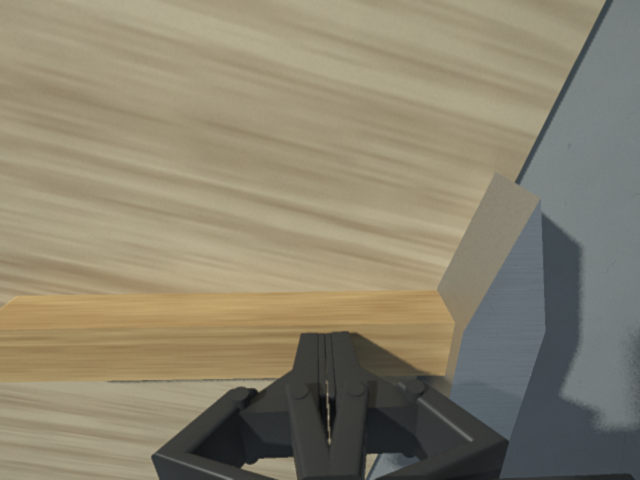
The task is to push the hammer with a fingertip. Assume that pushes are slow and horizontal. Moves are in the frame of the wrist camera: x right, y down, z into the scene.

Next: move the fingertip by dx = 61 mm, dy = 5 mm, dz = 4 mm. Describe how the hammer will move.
It slides along with almost no turn.

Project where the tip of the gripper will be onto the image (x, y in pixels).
[505, 365]

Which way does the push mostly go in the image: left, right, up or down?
right
